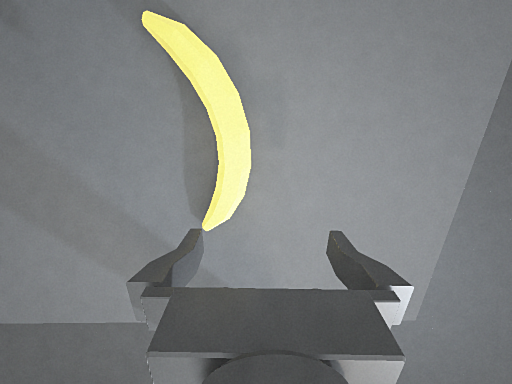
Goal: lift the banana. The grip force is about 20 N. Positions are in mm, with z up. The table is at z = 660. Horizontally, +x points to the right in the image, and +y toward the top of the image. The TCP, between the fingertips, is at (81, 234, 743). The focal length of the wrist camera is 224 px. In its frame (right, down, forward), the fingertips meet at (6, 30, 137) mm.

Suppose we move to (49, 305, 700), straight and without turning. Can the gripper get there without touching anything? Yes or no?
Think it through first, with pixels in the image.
Path of the gripper's tip: (265, 241) to (215, 113)
Height above the table: 83 mm to 40 mm
Nothing is in the way.
Answer: Yes

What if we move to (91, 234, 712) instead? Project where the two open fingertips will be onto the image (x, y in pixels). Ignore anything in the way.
(225, 216) and (328, 218)

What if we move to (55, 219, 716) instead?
(178, 236) and (280, 237)
